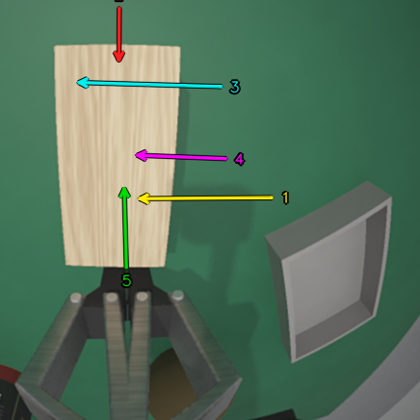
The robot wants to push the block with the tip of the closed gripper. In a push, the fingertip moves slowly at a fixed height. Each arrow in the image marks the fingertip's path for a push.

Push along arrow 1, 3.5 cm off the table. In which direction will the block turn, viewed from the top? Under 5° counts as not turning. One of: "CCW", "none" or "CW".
CW
